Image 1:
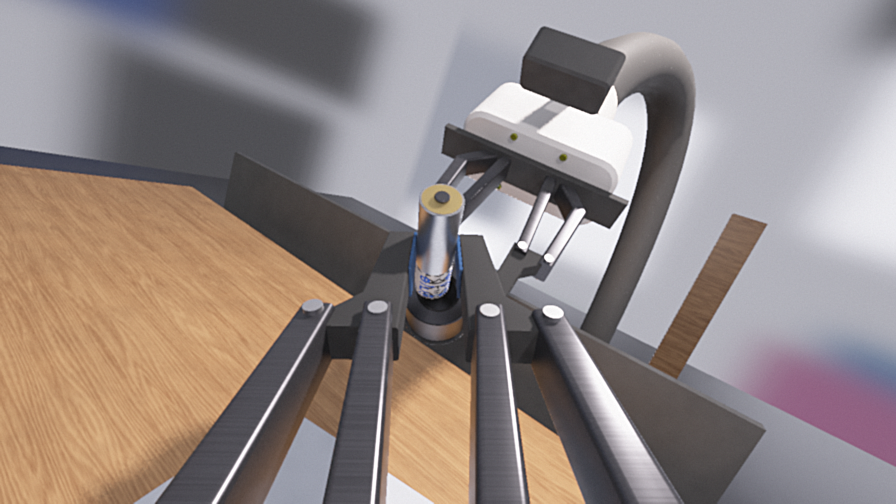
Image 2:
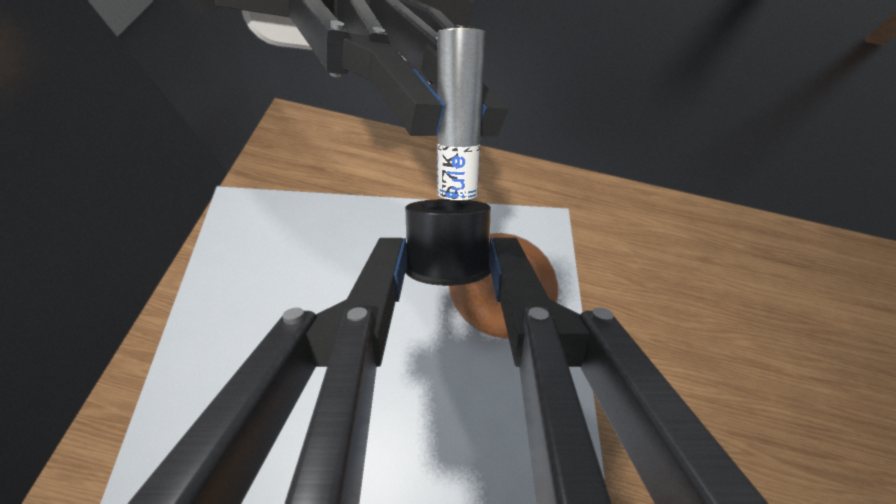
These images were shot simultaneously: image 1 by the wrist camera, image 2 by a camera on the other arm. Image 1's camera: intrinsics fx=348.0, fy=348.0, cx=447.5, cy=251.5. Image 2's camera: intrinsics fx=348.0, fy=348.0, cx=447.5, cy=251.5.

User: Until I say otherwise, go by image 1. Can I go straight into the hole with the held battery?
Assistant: Not yet. Swing the held battery's rear end 3.1° left and 7.1° towards the camera, pivoting on its tip. Move the held battery 3.1 mm right and 1.5 mm towards the camera. Then push it straight in.
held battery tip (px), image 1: [431, 284]
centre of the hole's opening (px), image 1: [438, 290]
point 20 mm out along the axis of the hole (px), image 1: [439, 269]
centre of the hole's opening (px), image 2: [447, 205]
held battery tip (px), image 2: [457, 195]
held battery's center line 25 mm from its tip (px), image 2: [459, 120]
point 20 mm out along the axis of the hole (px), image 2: [447, 147]
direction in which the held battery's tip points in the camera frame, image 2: [-0.01, 0.90, 0.43]
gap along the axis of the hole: 3.7 mm
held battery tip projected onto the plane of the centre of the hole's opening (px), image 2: [457, 205]
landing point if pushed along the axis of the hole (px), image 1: [431, 287]

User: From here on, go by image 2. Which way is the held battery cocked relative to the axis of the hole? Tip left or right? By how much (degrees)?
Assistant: 0.8° left
